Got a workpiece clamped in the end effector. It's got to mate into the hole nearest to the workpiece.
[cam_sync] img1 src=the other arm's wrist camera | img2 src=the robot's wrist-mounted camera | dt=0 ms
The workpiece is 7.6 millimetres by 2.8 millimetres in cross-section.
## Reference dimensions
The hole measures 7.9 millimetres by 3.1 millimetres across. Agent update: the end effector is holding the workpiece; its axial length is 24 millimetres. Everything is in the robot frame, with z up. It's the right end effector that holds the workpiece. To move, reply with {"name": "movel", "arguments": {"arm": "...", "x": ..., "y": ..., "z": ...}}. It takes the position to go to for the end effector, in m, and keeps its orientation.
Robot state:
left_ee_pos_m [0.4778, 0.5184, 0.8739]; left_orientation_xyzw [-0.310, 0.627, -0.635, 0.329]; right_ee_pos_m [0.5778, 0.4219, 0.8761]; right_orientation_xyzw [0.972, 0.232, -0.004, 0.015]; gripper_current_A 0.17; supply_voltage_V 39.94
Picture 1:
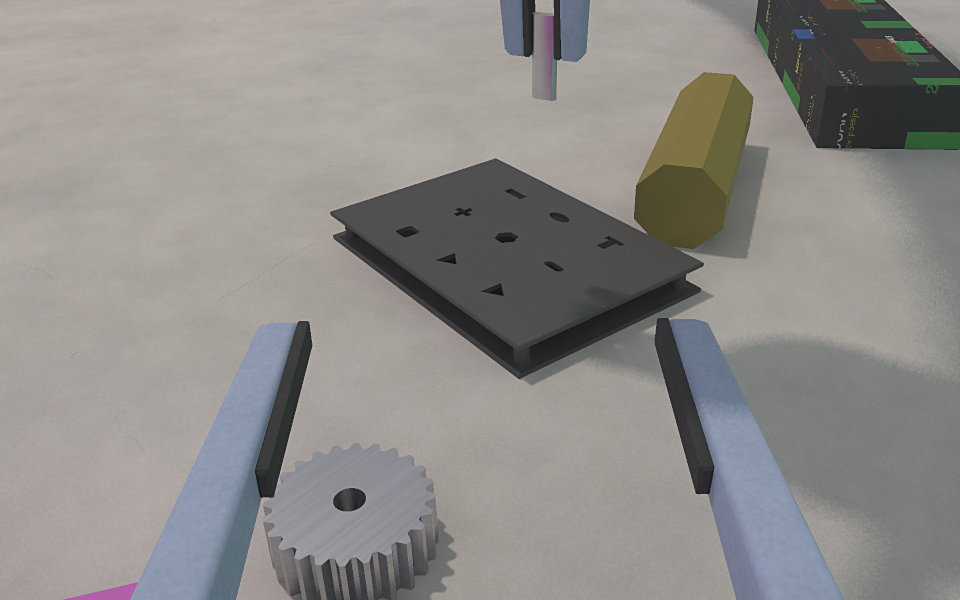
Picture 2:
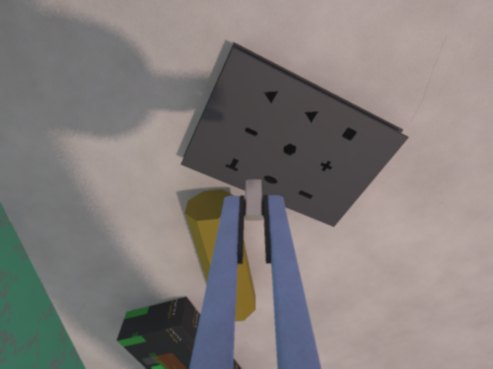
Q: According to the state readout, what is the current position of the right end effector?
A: [0.5778, 0.4219, 0.8761]
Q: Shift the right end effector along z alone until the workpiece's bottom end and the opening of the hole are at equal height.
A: {"name": "movel", "arguments": {"arm": "right", "x": 0.5778, "y": 0.4219, "z": 0.8172}}
